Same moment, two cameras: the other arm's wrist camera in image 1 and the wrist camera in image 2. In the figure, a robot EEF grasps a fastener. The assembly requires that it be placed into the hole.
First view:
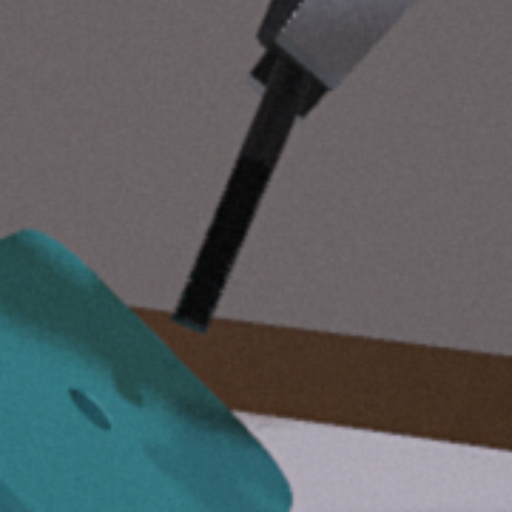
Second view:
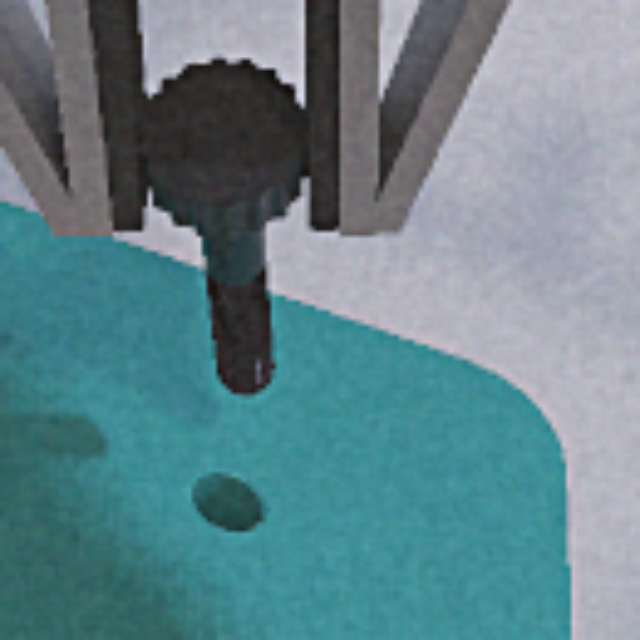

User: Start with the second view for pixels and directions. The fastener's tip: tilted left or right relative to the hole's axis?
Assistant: right
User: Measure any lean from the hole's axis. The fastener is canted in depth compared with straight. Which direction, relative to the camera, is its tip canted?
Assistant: Away from the camera
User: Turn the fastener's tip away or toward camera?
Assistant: toward
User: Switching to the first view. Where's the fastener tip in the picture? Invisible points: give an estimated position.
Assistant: (188, 326)
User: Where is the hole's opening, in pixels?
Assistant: (91, 408)
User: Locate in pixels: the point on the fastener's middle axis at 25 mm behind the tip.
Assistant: (286, 90)
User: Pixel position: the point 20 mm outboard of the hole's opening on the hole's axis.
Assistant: (239, 263)
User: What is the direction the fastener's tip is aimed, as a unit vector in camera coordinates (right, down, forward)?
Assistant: [-0.38, 0.92, -0.14]
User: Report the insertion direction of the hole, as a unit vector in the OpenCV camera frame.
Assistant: [-0.70, 0.68, 0.23]
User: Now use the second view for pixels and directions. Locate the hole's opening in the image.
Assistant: (228, 499)
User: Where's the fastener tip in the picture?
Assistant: (246, 370)
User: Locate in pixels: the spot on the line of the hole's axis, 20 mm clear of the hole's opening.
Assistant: (339, 310)
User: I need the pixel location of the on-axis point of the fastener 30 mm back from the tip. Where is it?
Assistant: (225, 155)
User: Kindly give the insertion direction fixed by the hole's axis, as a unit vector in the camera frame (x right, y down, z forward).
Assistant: [-0.40, 0.59, 0.70]
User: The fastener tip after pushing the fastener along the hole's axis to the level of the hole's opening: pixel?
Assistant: (186, 477)
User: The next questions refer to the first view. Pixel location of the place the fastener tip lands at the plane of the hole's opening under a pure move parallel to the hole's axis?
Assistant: (106, 406)
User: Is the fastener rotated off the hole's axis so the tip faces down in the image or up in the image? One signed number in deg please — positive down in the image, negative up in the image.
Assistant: 22.9
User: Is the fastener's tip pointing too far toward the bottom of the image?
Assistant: Yes
